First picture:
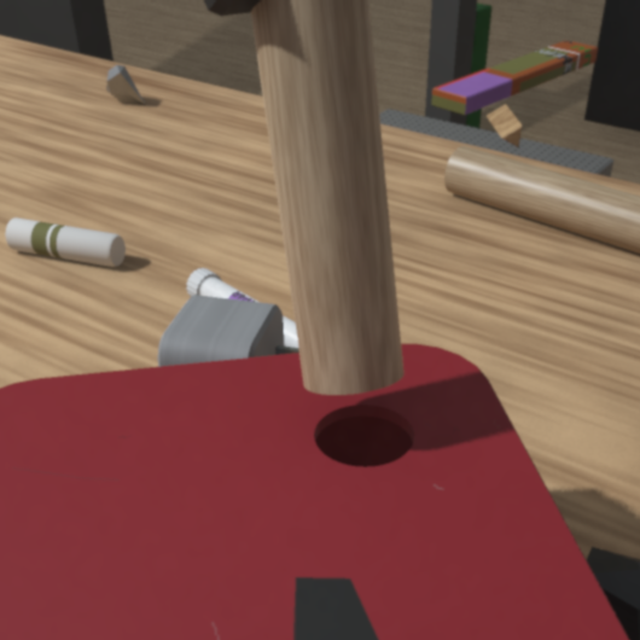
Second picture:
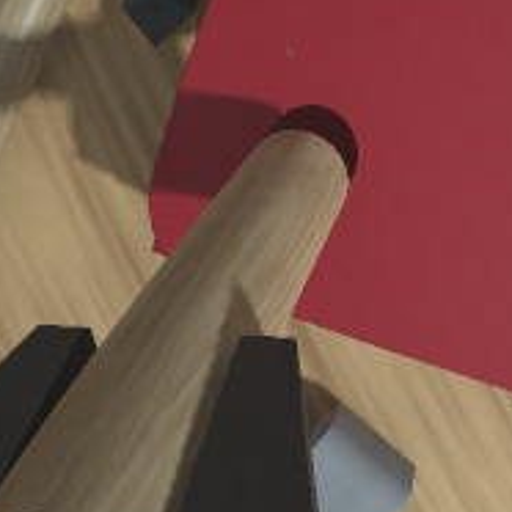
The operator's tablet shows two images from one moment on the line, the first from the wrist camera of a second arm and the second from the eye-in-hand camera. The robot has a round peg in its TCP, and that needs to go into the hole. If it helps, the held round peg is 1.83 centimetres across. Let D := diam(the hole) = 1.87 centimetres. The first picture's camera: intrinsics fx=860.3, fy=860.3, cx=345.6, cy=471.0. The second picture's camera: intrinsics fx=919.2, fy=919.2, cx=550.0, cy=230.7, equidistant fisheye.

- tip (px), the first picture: (353, 378)
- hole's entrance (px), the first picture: (364, 434)
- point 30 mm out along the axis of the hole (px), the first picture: (367, 289)
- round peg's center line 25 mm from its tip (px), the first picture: (337, 237)
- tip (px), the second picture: (297, 179)
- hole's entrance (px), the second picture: (308, 154)
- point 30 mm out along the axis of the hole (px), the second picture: (271, 156)
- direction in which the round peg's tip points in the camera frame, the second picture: [-0.02, -0.41, 0.91]
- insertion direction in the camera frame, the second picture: [-0.07, -0.09, 0.99]
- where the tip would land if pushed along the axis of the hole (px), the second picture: (307, 177)
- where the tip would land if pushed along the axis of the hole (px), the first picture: (353, 422)
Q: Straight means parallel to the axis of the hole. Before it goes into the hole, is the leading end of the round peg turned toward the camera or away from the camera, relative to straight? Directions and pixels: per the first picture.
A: toward
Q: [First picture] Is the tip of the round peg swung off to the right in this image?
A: Yes.
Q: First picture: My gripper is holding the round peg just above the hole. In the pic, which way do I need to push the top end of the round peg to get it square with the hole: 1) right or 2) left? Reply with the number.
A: 1
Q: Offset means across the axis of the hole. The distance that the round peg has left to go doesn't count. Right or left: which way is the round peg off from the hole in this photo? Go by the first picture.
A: It's off to the left.
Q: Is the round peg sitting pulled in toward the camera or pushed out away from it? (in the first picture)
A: Pushed out away from the camera, 4 mm.
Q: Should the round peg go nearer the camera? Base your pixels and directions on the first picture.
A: Yes
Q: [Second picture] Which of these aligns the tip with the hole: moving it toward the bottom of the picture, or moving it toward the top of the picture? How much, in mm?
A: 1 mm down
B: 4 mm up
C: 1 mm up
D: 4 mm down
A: B
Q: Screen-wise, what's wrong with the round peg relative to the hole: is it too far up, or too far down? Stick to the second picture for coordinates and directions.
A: It's too far down on the screen.
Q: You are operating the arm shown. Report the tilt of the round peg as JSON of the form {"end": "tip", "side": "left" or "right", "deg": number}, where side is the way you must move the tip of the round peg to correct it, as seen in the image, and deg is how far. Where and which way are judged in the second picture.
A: {"end": "tip", "side": "left", "deg": 2.7}
